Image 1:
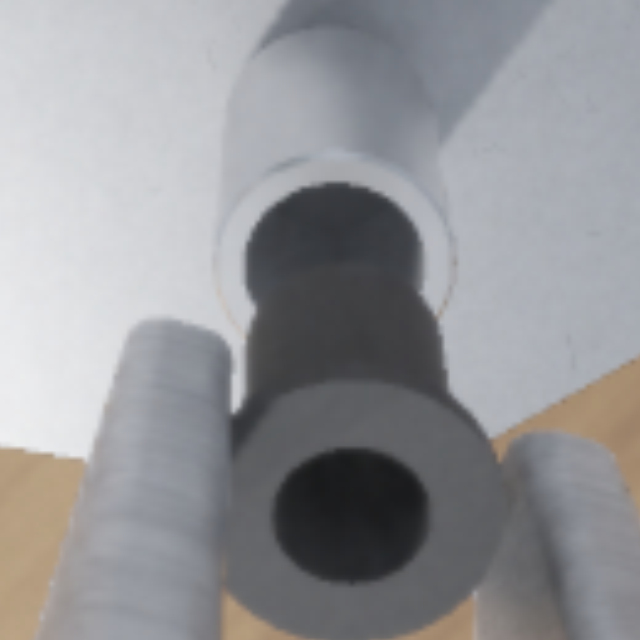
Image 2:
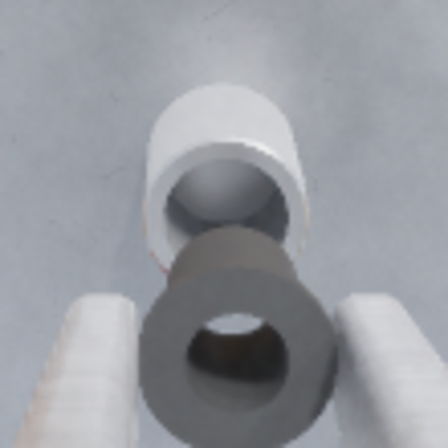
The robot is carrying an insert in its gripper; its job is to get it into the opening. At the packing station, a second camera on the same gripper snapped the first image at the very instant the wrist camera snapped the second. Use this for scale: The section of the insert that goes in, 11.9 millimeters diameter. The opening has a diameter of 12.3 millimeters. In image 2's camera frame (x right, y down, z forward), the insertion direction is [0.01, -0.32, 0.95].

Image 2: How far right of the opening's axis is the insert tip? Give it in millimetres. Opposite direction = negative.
0

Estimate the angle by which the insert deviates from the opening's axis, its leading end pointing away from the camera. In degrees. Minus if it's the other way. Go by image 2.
0

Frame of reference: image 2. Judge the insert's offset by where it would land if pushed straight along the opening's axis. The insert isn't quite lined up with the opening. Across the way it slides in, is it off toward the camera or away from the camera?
away

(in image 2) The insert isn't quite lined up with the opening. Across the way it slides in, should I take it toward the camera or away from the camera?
toward
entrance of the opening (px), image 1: (334, 267)
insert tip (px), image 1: (343, 353)
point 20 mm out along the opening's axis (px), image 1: (340, 408)
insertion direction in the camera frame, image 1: [0.02, -0.47, 0.88]
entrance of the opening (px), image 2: (225, 219)
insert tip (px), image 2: (232, 290)
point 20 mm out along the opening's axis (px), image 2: (229, 281)
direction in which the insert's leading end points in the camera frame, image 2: [0.01, -0.32, 0.95]
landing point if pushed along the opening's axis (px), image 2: (229, 238)
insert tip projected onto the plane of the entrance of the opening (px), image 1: (338, 241)
